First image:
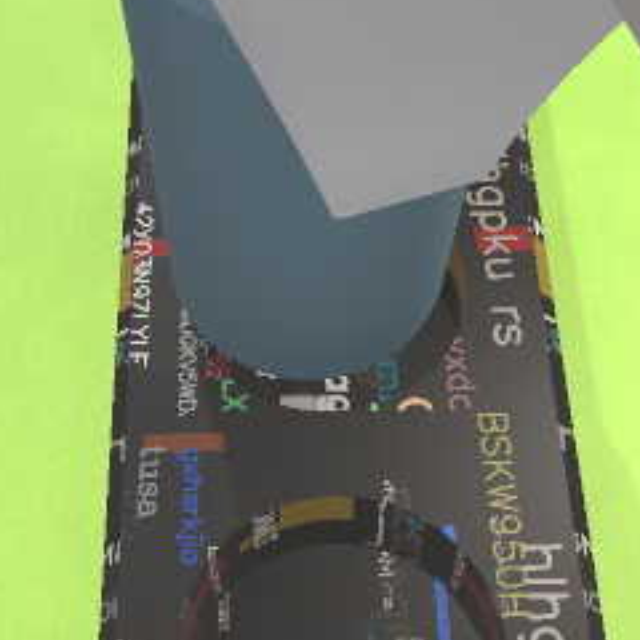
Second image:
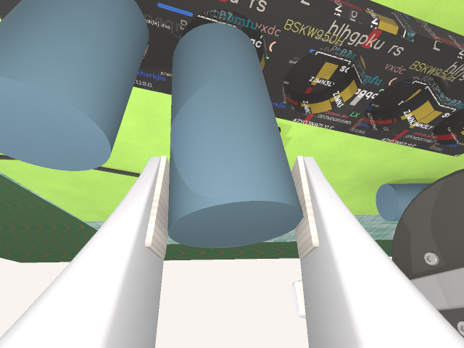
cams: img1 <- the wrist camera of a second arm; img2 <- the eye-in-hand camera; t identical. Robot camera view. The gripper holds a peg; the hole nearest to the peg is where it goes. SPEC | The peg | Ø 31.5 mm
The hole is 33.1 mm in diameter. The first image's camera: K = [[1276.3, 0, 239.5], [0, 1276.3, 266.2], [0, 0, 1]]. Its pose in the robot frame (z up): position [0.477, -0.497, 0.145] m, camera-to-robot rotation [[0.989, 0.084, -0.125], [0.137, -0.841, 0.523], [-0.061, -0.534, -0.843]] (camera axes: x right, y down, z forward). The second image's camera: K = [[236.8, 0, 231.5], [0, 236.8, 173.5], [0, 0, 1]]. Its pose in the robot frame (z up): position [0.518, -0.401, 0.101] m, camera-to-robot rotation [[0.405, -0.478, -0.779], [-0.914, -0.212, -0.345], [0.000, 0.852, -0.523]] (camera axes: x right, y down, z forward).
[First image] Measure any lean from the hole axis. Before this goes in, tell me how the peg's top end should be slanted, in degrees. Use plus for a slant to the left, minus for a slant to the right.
+2°
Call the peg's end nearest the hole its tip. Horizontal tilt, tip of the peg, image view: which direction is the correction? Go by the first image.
Right
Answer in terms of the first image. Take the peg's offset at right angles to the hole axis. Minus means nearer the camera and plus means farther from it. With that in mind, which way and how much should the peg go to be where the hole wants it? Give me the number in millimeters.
-1.9 mm
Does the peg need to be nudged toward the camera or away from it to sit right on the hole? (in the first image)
Toward it
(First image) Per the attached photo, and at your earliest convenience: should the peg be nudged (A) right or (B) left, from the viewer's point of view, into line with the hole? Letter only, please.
A
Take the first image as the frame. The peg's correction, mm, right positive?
1.9 mm
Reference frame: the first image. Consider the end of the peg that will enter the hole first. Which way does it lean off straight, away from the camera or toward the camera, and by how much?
Away from the camera, 6°
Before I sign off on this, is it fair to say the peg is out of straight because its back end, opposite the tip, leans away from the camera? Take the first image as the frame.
No
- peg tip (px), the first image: (307, 251)
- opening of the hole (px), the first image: (324, 283)
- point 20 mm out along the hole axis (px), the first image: (323, 182)
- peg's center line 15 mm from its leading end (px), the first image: (309, 187)
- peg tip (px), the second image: (216, 67)
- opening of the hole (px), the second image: (222, 58)
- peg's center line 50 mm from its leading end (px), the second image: (230, 185)
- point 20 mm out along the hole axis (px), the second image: (221, 94)
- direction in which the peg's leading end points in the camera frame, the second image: [-0.11, -0.85, 0.52]
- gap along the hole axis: 3.9 mm
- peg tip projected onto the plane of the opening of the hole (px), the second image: (216, 61)
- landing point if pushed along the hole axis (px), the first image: (307, 269)
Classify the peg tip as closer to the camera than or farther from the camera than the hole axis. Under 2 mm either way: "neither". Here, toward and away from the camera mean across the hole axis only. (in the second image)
neither
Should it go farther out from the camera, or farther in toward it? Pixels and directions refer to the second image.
Farther in toward the camera, 1.5 mm.
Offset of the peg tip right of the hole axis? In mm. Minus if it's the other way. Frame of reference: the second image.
-2.2
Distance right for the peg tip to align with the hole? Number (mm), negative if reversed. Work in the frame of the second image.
2.2
